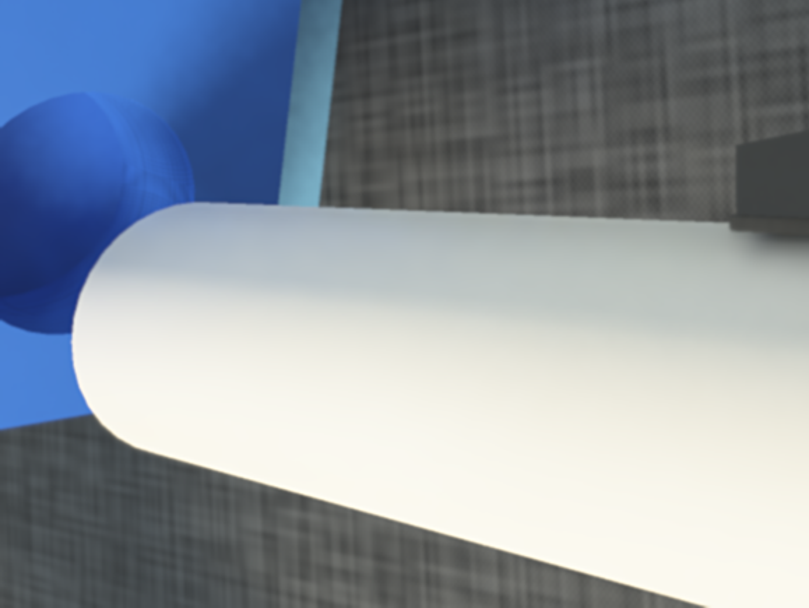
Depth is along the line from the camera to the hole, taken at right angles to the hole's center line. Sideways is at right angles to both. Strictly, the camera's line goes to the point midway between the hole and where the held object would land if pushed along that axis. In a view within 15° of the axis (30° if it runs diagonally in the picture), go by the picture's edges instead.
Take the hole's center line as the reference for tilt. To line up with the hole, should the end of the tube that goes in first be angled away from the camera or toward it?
toward
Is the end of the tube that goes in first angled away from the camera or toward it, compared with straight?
away
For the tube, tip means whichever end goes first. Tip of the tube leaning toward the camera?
No
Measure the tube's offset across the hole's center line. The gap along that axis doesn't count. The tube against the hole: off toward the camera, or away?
away
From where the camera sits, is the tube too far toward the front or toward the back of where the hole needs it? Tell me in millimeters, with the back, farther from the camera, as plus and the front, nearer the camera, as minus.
+13 mm
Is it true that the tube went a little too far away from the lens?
Yes
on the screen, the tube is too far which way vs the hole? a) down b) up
a
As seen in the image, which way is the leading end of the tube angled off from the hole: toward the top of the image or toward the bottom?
bottom
